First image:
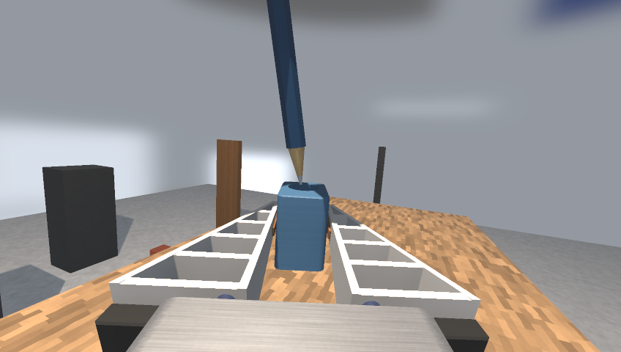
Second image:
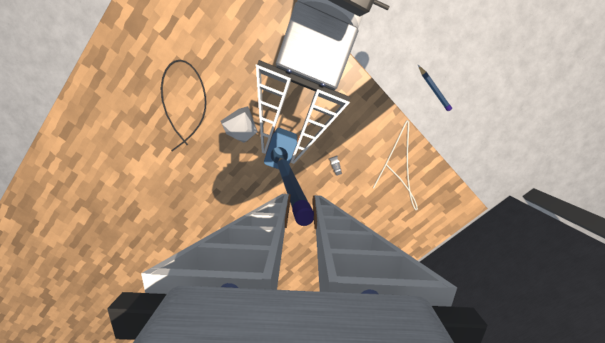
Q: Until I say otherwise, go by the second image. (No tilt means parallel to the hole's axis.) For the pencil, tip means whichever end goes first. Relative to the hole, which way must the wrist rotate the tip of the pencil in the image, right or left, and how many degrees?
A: Right, 10 degrees
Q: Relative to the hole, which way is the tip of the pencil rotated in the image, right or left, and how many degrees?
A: Left, 10 degrees
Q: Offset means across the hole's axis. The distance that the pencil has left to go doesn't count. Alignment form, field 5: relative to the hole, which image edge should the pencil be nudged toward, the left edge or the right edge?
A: Left edge
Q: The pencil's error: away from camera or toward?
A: Away from the camera.
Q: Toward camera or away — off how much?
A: 2.1 mm away from the camera.
